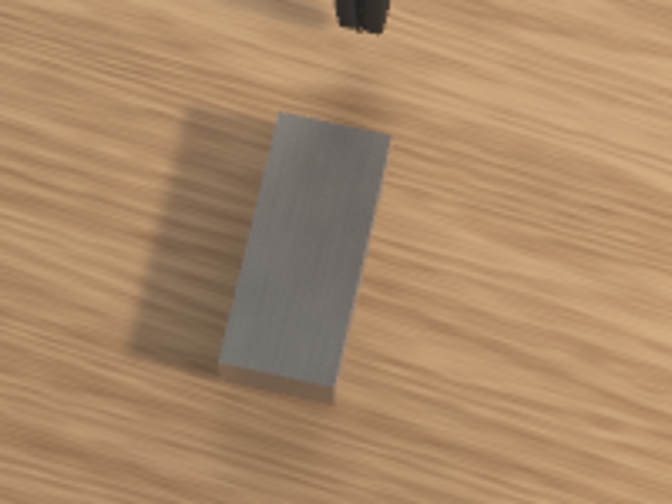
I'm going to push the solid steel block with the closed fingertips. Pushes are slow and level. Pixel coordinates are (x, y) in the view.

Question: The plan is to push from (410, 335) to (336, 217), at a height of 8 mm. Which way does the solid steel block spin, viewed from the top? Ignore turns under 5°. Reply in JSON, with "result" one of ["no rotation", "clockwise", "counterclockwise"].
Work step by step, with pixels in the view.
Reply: In the view, it goes mostly up.
The center of mass is at (306, 259).
The push's line passes right of the center of mass.
Pushing up, right of the center of mass, turns it counterclockwise.
Answer: {"result": "counterclockwise"}
